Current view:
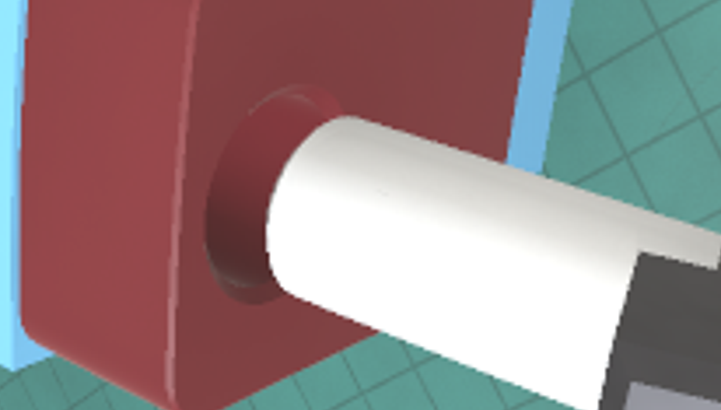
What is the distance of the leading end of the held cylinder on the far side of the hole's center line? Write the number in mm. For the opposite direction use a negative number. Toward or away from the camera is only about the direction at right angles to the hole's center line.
-1.1
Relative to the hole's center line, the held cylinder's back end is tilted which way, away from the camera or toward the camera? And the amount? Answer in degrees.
0 degrees
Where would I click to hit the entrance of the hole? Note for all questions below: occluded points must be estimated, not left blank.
(282, 195)
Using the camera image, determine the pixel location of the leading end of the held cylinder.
(318, 203)
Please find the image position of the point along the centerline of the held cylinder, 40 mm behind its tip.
(566, 293)
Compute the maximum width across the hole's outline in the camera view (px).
201 px
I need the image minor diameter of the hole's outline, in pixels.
117 px
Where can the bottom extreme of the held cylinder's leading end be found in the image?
(292, 278)
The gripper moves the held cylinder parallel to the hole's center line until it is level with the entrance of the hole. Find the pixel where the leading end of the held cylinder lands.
(279, 189)
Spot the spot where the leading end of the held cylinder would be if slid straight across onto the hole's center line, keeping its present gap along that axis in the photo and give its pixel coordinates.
(320, 209)
